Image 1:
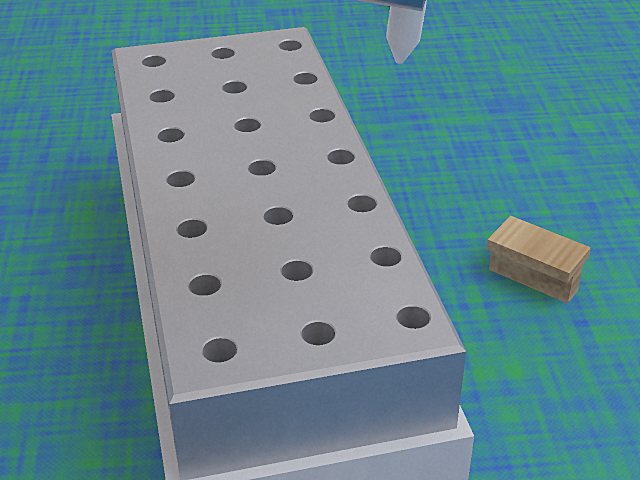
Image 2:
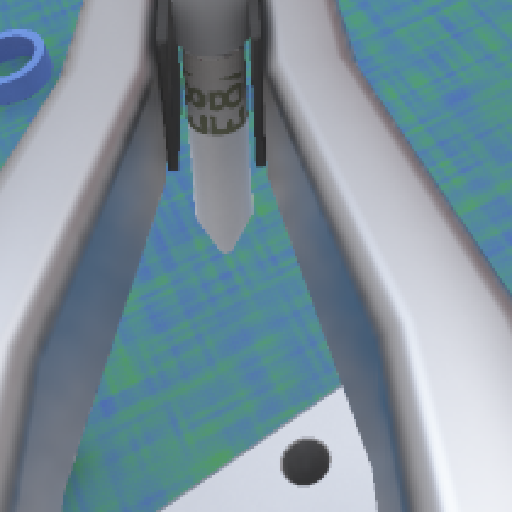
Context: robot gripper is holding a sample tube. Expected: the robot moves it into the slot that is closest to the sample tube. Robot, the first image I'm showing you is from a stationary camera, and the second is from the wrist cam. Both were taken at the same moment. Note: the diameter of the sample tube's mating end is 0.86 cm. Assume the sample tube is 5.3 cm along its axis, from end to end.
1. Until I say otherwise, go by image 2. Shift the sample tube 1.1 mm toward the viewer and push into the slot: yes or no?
No. Swing the sample tube's upper end 11° to the left and 4° toward the viewer, pivoting on its tip. Then make that move, and guide it straight in.
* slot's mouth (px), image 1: (385, 255)
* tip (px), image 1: (399, 60)
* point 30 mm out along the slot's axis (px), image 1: (389, 172)
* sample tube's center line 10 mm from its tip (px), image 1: (404, 29)
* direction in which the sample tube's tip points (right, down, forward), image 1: [-0.06, 0.63, 0.77]
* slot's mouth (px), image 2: (305, 461)
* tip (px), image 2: (226, 248)
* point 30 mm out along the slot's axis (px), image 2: (274, 374)
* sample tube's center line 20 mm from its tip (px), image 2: (219, 147)
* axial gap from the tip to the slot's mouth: 64.5 mm
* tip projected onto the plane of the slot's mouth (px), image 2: (301, 457)
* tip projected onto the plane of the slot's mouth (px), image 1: (389, 254)
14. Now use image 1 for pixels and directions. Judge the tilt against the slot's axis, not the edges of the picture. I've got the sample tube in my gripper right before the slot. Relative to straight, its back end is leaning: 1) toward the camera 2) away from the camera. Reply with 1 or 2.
1
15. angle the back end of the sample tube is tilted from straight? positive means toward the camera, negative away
+11°
